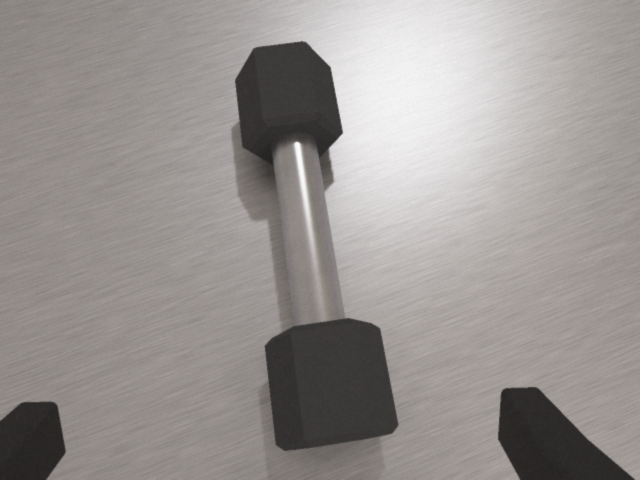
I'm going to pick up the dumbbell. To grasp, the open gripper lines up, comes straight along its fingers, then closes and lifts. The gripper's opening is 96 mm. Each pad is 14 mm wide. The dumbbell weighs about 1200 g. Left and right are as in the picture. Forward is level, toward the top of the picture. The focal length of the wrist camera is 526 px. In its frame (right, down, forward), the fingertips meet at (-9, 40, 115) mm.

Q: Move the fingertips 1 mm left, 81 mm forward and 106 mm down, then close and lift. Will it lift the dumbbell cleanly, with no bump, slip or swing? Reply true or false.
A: false

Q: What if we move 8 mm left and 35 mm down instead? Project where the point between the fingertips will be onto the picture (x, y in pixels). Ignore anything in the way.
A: (261, 424)

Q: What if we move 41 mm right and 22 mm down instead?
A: (445, 424)

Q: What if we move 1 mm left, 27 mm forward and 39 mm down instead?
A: (289, 332)

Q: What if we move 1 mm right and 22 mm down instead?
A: (291, 424)

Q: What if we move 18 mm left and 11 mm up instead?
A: (187, 421)

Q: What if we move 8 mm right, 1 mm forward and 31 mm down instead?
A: (317, 422)
